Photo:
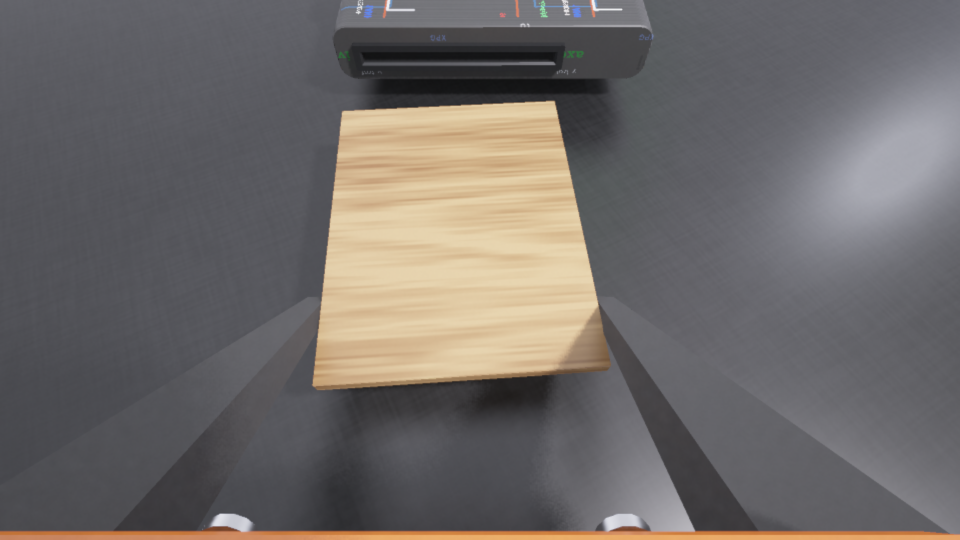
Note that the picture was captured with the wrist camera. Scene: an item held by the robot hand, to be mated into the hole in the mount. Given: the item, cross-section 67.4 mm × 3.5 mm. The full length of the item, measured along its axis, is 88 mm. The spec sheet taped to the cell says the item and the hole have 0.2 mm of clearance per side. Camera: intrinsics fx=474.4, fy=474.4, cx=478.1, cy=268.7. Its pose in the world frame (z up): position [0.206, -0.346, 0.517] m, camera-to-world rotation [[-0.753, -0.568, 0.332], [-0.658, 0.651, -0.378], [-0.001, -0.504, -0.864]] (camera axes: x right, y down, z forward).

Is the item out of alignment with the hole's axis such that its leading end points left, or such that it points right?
Left
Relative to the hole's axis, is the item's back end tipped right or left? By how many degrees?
4 deg right
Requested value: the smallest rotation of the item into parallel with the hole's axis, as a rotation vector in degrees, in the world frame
[0, 0, -4]
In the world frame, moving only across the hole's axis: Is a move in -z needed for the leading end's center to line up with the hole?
Yes
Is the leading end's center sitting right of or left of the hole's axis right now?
Left
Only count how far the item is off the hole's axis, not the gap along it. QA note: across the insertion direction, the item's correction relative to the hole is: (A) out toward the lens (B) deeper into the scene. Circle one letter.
B
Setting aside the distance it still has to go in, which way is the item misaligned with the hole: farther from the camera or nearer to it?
Nearer
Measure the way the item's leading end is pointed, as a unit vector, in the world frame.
[0.71, -0.71, 0.00]
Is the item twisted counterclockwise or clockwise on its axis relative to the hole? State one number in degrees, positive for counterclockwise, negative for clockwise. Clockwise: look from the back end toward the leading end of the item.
0
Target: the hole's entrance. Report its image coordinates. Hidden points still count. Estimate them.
(458, 58)
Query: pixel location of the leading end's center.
(449, 110)
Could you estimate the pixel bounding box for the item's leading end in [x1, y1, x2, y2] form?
[342, 100, 554, 119]
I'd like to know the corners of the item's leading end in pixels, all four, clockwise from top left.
(342, 110), (554, 100), (552, 109), (345, 119)
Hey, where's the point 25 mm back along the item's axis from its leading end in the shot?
(452, 169)
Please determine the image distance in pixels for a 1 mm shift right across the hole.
2.8
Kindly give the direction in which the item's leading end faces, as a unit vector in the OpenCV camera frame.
[-0.07, -0.86, 0.50]
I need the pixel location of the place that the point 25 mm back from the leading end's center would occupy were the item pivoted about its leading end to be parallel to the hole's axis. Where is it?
(446, 169)
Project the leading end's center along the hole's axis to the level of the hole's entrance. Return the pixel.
(451, 55)
